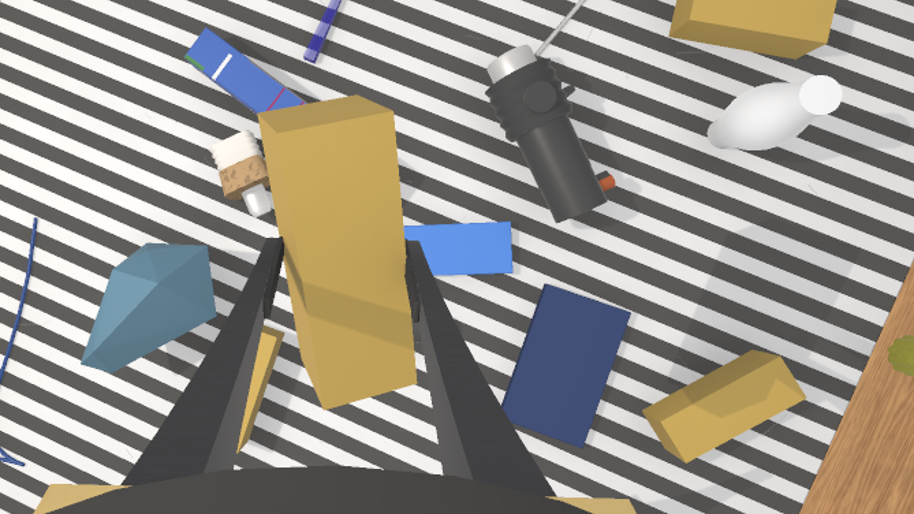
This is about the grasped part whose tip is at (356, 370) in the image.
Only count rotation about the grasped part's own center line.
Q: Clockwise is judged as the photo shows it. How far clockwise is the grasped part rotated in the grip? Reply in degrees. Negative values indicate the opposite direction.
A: -17
